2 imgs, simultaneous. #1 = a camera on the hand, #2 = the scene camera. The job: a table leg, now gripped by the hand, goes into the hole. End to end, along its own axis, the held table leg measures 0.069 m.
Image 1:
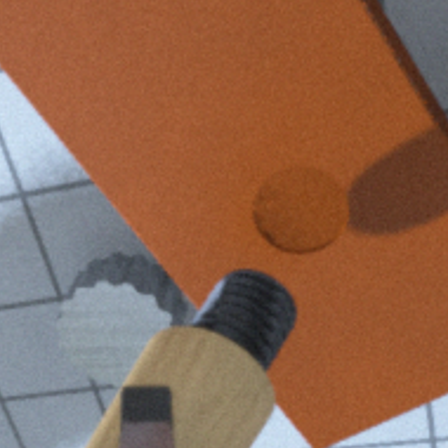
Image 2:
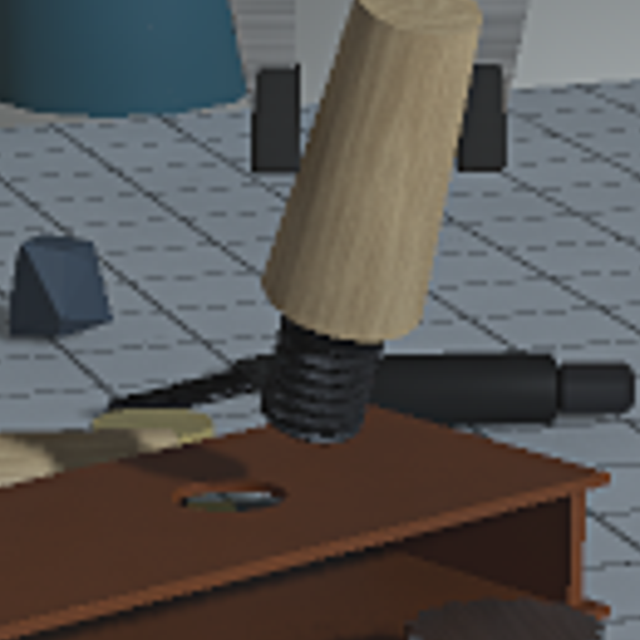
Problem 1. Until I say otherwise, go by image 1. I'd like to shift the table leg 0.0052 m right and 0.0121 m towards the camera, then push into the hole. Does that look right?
No. Swing the table leg's rear end 17° right and 14° towards the camera, pivoting on its tip. Then make that move, and push it straight in.
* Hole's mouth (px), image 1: (300, 211)
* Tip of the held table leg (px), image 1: (258, 301)
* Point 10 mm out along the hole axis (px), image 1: (297, 235)
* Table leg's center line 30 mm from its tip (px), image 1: (185, 418)
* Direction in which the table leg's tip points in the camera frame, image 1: [0.45, -0.68, 0.58]
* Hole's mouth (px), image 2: (229, 495)
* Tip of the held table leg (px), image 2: (309, 416)
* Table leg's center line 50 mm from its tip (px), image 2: (387, 124)
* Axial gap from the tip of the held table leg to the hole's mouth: 0.0136 m
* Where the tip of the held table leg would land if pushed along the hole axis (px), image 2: (310, 504)
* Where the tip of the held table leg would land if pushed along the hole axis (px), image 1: (264, 265)
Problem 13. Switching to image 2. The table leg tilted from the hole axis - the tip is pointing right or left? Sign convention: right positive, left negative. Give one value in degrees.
-13
